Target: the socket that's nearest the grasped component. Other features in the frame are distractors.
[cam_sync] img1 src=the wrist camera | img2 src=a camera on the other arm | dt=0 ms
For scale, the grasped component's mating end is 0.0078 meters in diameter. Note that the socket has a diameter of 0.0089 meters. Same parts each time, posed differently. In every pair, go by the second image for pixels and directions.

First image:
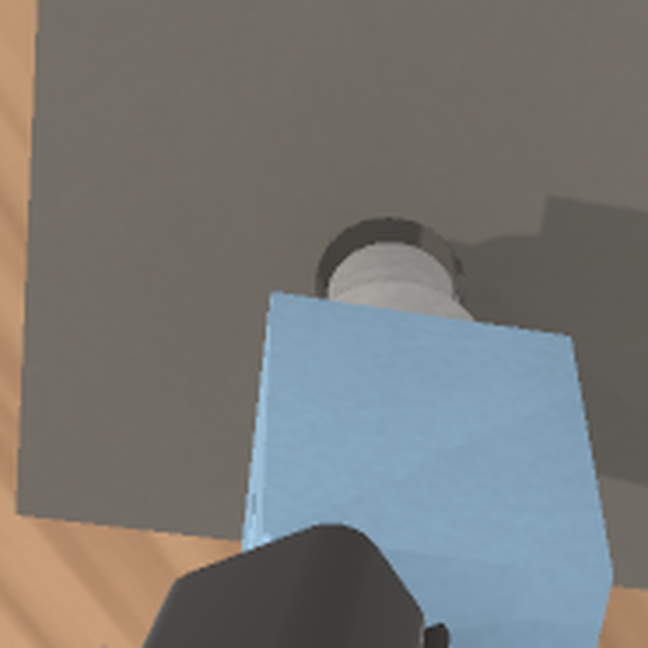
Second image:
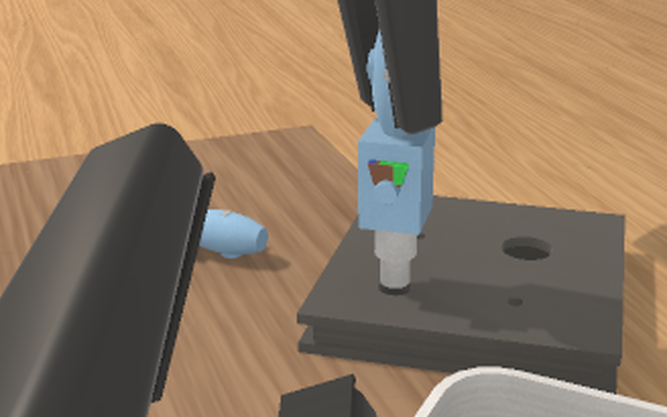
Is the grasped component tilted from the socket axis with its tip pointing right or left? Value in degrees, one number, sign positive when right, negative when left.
0
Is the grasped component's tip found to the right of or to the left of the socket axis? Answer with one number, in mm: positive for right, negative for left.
0.0
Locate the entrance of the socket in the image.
(395, 287)
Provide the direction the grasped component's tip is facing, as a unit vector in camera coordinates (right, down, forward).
[-0.02, 0.86, 0.51]

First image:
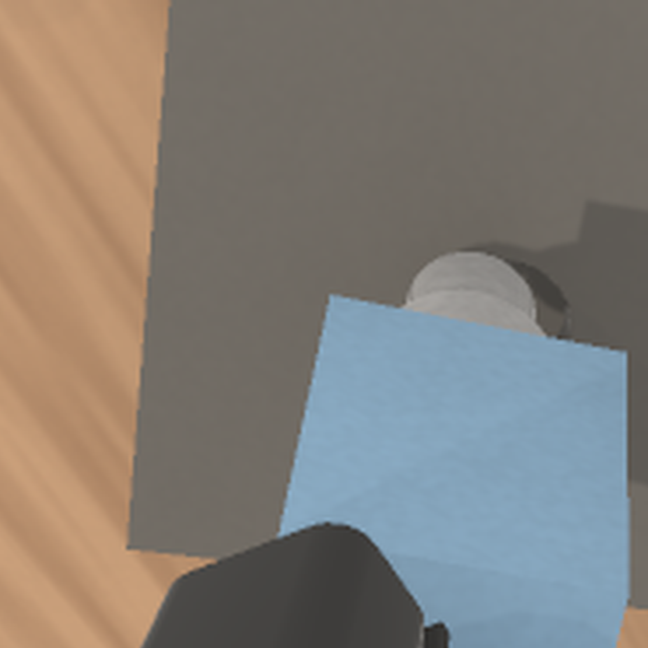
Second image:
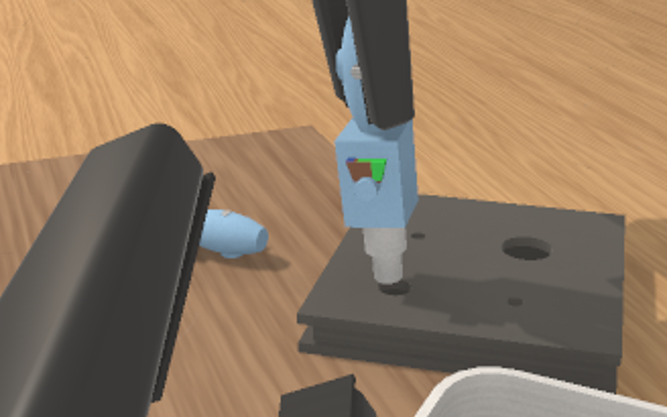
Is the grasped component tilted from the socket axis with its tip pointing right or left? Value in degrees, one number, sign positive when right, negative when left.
6
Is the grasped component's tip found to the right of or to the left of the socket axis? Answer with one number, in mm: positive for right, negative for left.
-1.7
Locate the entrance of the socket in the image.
(395, 287)
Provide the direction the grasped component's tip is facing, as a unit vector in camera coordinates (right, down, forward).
[0.08, 0.86, 0.50]

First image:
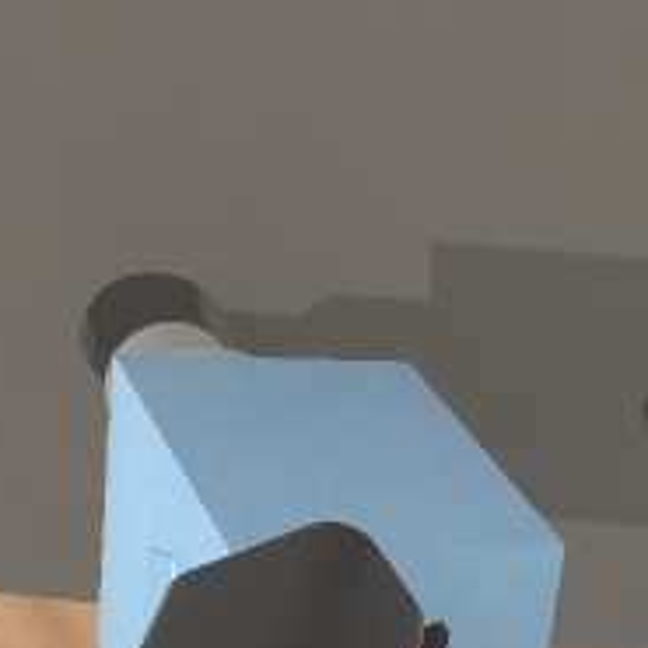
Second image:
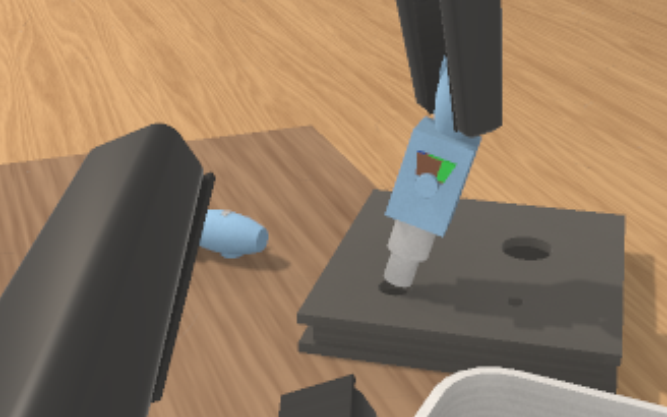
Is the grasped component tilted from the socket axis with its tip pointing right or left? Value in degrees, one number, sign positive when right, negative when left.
-17
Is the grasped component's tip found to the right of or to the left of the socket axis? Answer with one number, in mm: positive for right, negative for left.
0.6
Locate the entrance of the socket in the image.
(395, 287)
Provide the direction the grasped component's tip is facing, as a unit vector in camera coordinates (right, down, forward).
[-0.31, 0.86, 0.41]

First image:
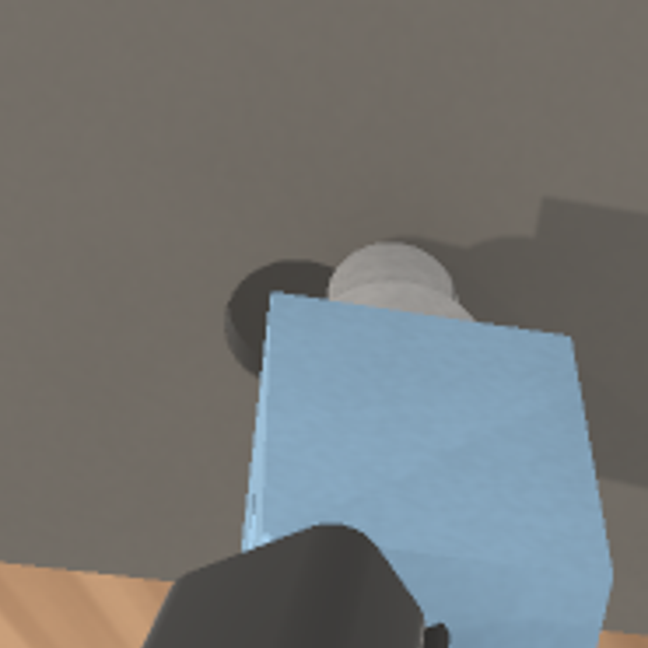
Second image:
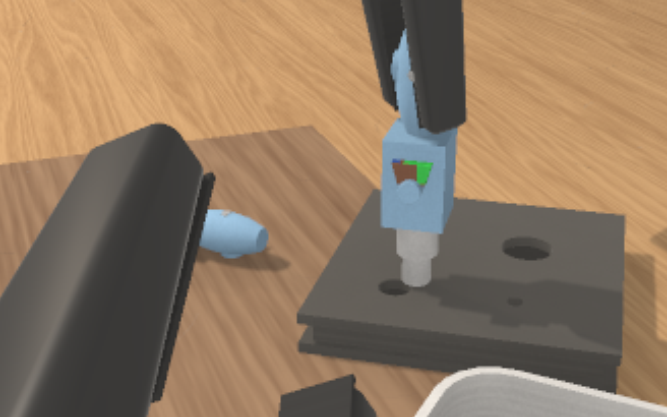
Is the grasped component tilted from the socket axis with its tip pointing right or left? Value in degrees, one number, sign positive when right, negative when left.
0
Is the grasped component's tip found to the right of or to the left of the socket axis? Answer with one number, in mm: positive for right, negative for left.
5.7
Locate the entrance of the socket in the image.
(395, 287)
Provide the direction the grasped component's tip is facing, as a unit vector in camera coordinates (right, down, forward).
[-0.02, 0.86, 0.51]

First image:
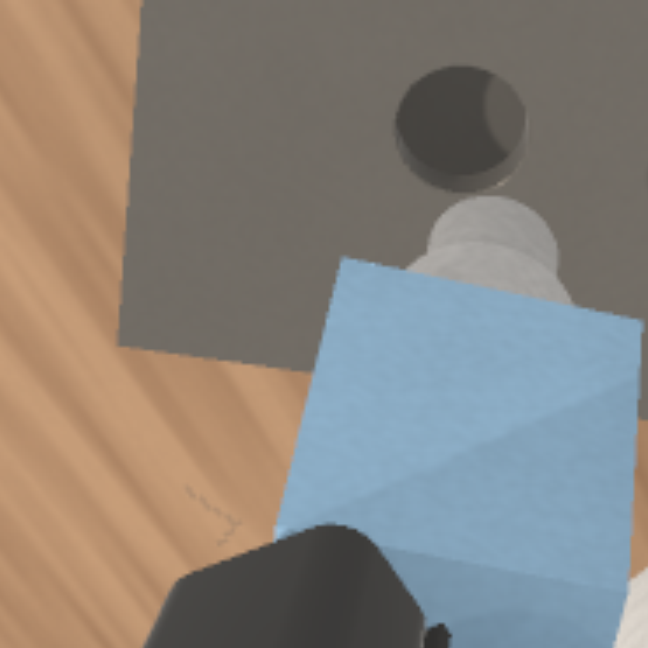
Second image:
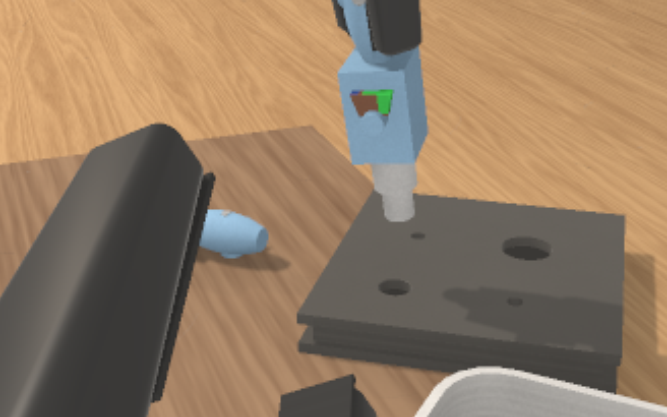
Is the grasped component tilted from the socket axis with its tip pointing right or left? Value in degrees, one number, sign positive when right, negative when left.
8
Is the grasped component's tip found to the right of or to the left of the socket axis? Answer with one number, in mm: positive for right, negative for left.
0.9
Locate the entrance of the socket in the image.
(395, 287)
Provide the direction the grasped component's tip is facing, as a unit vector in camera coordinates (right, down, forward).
[0.12, 0.82, 0.56]
